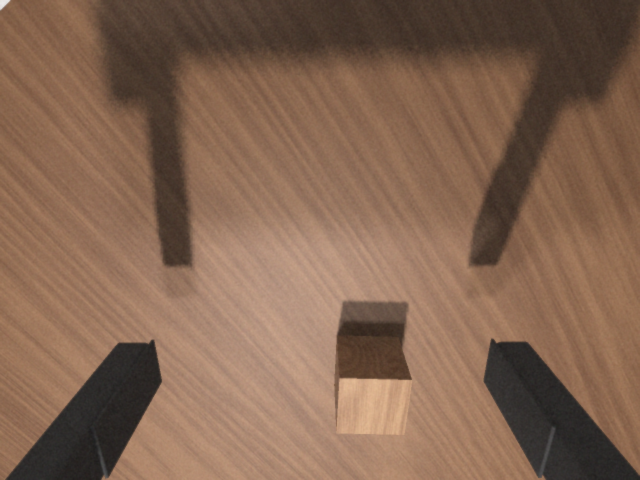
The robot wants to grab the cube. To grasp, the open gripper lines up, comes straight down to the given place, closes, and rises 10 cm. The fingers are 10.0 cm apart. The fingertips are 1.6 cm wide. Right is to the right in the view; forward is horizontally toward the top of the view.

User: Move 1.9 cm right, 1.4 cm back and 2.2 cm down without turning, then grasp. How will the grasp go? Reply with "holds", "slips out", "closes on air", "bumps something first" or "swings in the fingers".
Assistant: holds

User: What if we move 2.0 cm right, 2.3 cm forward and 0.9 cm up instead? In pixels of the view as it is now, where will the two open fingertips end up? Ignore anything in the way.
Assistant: [209, 313] and [594, 312]

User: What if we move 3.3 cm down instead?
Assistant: [192, 305] and [451, 305]

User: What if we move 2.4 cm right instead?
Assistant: [237, 360] and [566, 360]

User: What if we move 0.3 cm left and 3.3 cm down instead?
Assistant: [183, 304] and [443, 304]

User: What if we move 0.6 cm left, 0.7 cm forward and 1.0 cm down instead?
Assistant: [148, 323] and [457, 322]
